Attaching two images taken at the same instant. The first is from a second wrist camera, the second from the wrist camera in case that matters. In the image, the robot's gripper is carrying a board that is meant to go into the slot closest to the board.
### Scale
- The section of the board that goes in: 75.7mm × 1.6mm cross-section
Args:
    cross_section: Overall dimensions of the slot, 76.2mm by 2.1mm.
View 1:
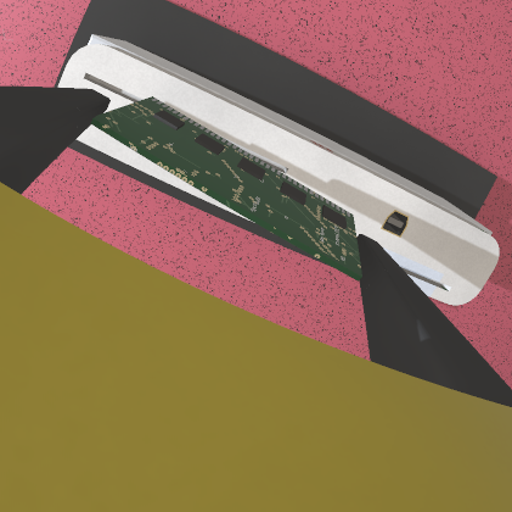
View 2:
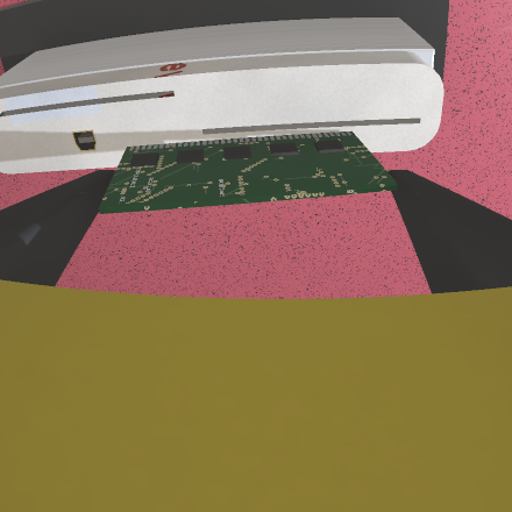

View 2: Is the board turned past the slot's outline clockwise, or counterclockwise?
clockwise
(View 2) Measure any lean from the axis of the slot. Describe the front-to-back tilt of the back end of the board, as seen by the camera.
Leaning toward the camera
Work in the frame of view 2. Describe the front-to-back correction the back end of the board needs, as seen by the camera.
Leaning away from the camera
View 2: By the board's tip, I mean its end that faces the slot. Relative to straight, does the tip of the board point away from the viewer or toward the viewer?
away
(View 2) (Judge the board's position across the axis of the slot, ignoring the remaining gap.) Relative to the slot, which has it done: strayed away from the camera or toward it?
away
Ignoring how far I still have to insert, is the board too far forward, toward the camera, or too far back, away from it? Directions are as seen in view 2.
It's too far back.
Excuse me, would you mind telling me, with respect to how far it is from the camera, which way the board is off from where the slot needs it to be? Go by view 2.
Too far from the camera
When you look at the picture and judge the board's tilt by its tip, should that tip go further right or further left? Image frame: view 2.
The tip should go further right.
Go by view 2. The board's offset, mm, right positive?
-24.1 mm
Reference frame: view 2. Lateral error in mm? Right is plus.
-24.1 mm
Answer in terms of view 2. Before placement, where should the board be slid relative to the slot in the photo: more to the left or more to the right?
It should be slid more to the right.
